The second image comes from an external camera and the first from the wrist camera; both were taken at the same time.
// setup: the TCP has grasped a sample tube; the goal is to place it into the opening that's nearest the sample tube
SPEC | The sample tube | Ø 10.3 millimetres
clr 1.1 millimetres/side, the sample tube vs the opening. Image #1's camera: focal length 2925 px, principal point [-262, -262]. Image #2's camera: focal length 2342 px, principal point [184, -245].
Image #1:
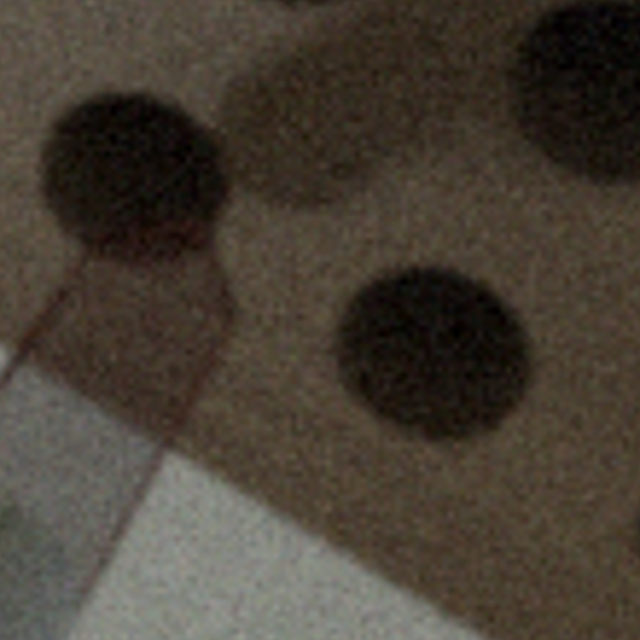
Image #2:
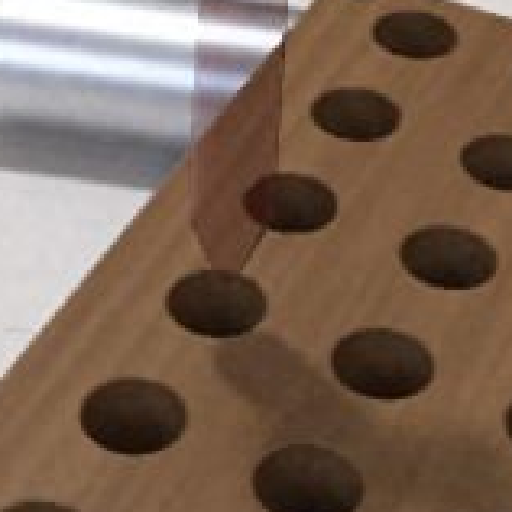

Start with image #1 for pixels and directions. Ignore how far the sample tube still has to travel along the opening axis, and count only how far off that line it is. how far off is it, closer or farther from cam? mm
closer, 2.6 mm
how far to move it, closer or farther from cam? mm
farther, 2.6 mm
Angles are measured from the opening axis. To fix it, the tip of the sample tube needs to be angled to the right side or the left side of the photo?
It needs to be angled to the left side.
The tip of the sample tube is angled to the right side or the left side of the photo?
It is angled to the right side.
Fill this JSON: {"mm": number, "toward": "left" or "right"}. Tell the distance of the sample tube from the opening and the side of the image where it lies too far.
{"mm": 4.8, "toward": "right"}
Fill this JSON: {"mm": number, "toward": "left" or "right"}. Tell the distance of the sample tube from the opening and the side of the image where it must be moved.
{"mm": 4.8, "toward": "left"}
